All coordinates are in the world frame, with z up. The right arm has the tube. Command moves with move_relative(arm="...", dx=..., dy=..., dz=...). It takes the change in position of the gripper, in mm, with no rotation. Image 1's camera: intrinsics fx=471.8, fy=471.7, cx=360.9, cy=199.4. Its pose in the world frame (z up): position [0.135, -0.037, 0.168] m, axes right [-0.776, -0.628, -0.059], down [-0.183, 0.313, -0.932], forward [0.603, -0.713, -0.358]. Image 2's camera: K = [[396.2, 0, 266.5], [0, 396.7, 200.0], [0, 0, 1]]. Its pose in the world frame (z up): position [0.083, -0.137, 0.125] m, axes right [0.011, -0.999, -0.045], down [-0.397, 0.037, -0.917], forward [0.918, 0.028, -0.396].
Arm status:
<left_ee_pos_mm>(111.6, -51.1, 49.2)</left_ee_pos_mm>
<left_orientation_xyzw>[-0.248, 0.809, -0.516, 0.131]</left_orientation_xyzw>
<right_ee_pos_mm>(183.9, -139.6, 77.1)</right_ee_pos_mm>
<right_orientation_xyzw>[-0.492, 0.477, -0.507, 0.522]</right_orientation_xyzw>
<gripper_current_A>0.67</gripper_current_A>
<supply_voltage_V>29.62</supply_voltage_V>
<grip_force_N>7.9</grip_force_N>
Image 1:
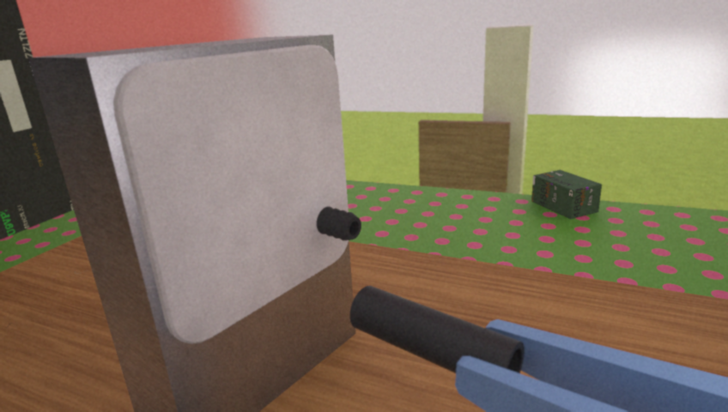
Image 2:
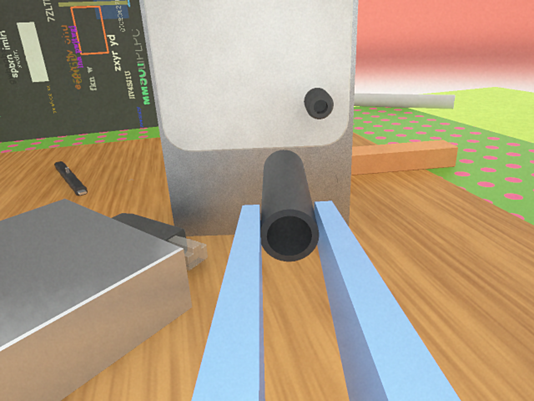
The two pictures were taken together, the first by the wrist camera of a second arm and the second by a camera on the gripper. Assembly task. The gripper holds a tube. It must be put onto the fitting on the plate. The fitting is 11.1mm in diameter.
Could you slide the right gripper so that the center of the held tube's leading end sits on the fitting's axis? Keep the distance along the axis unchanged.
move_relative(arm="right", dx=0.0, dy=-15.5, dz=19.5)

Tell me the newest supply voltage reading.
29.62 V

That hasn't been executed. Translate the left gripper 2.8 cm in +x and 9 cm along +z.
move_relative(arm="left", dx=28.0, dy=0.0, dz=90.0)
